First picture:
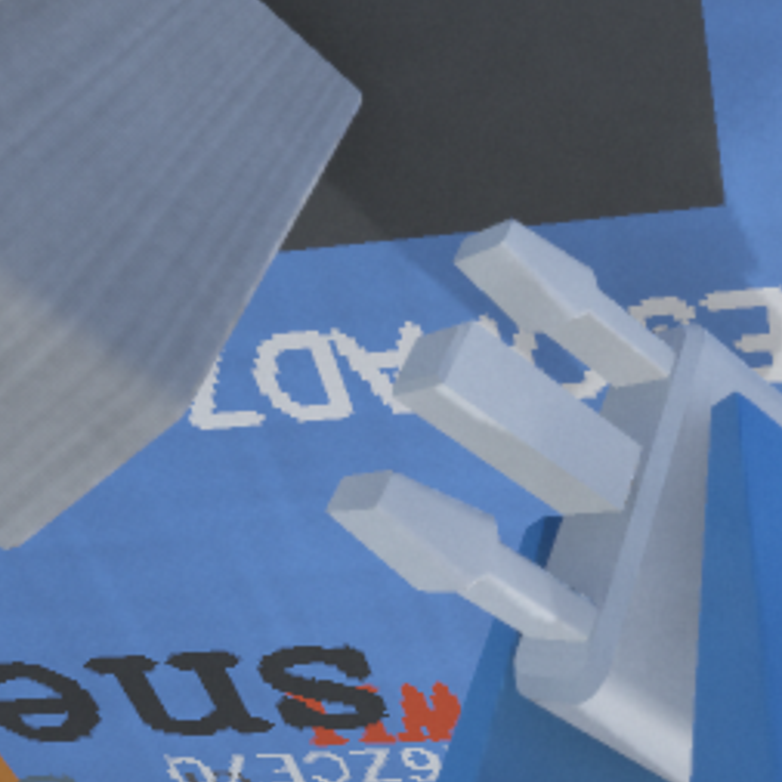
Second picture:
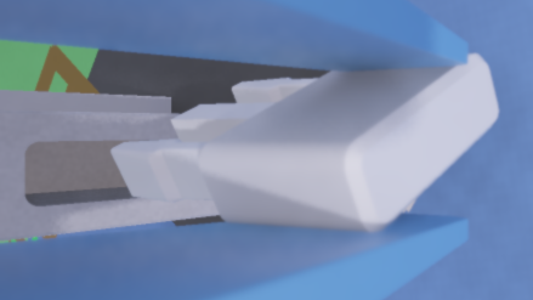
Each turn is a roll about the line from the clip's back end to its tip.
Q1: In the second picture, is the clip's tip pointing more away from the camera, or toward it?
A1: away
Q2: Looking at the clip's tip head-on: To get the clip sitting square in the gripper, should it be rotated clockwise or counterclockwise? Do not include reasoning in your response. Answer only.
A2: counterclockwise
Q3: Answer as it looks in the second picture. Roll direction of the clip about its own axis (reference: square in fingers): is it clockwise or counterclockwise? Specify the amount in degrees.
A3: counterclockwise, 26°
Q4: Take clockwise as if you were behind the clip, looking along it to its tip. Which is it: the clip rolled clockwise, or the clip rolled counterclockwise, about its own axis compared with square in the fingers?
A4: counterclockwise
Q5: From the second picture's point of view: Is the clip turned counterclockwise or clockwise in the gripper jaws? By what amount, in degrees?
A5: counterclockwise, 26°
